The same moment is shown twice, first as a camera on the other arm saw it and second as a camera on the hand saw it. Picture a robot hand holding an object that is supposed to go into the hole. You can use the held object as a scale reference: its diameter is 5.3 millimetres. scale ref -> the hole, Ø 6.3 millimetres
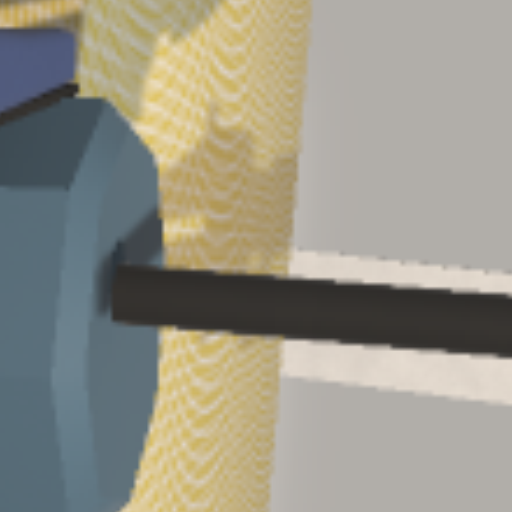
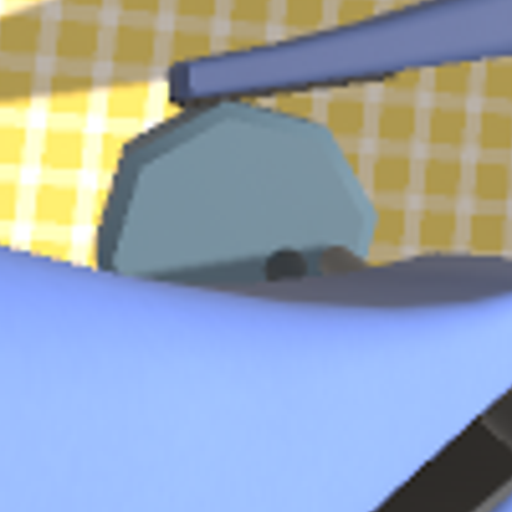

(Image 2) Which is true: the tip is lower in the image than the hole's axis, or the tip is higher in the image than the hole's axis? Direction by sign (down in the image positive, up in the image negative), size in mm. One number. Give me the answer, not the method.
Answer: -0.9
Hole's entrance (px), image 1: (117, 272)
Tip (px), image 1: (117, 293)
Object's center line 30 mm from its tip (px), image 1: (458, 321)
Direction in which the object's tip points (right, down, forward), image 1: [-0.98, -0.03, 0.18]
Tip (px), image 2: (336, 262)
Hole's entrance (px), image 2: (285, 269)
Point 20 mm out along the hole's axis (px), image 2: (301, 288)
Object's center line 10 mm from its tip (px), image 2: (345, 269)
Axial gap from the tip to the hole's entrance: 1.7 mm
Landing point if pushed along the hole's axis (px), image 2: (335, 260)
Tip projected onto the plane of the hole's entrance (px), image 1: (99, 292)
